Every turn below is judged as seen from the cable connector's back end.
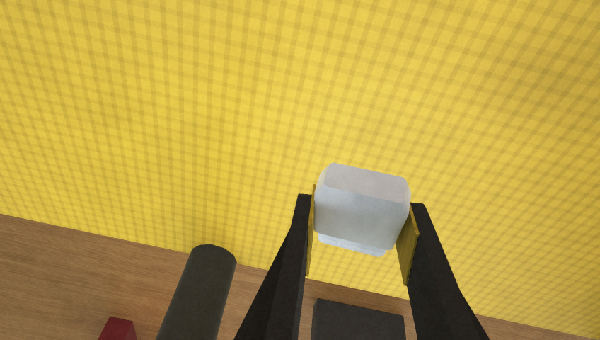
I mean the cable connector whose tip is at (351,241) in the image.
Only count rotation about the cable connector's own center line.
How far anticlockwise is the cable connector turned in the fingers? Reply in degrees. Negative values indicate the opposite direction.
-10
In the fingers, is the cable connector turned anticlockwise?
No
